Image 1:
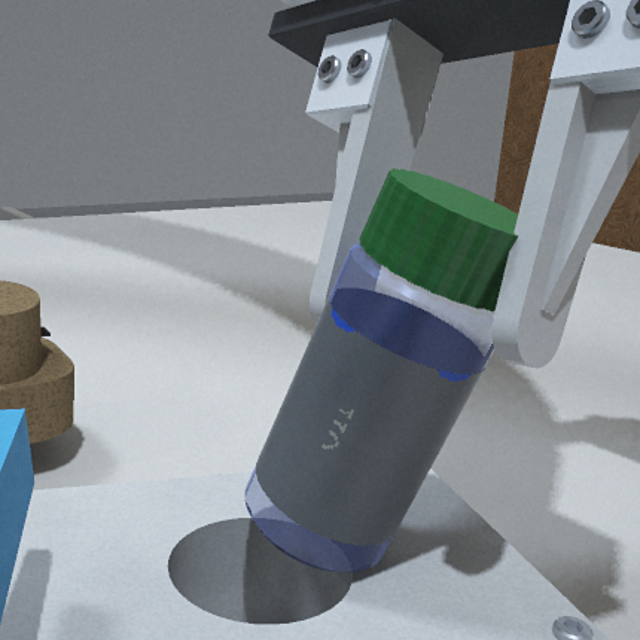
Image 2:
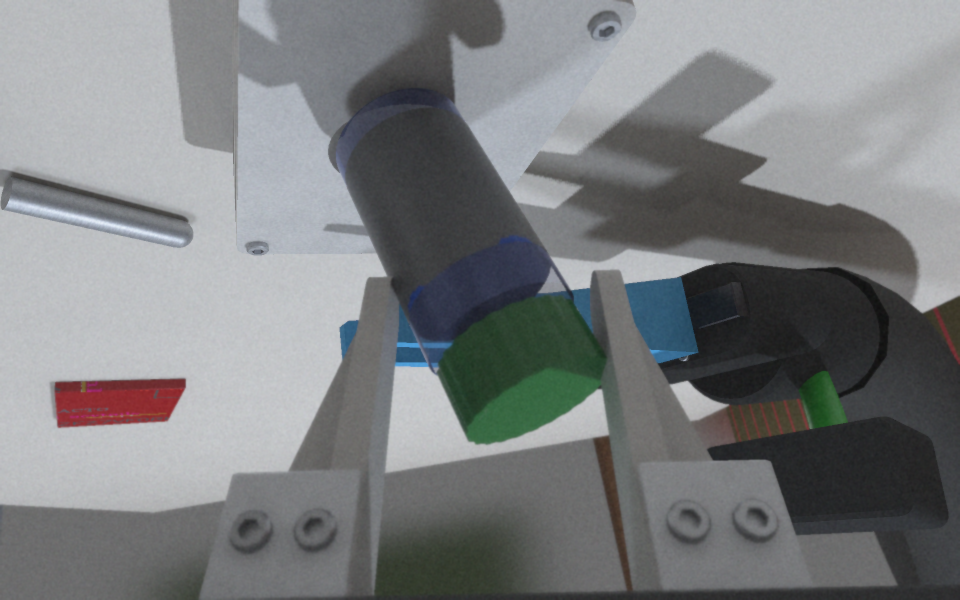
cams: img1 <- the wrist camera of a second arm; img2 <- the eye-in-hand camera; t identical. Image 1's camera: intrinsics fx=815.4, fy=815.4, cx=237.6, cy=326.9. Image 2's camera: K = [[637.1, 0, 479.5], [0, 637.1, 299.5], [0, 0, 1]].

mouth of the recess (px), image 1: (260, 565)
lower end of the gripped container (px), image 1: (310, 525)
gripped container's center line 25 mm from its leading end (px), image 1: (364, 416)
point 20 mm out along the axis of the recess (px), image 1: (265, 465)
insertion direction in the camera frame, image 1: [-0.04, 0.95, 0.29]
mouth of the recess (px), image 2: (401, 150)
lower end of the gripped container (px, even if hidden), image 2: (397, 138)
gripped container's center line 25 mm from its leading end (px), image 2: (443, 223)
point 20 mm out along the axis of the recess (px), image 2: (412, 227)
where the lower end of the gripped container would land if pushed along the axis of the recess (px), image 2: (394, 120)
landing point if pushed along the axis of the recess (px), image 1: (309, 546)
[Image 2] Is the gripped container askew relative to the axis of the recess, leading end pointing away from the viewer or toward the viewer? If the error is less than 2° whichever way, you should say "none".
away
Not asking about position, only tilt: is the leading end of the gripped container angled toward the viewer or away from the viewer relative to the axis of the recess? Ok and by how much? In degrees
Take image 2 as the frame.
11.5° away
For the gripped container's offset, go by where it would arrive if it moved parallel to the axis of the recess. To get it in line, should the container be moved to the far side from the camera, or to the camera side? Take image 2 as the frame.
To the far side from the camera, 11.6 mm.
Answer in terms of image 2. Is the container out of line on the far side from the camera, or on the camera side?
On the camera side, 11.6 mm.
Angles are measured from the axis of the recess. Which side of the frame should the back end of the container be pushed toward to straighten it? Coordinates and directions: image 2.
Left
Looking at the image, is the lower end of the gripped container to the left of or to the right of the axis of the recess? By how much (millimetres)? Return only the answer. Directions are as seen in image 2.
0.5 mm left
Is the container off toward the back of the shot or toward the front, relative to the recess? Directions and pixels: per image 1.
Toward the back
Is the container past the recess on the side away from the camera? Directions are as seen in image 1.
Yes
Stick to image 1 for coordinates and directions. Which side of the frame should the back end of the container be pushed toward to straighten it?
Left
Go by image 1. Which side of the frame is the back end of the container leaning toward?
Right
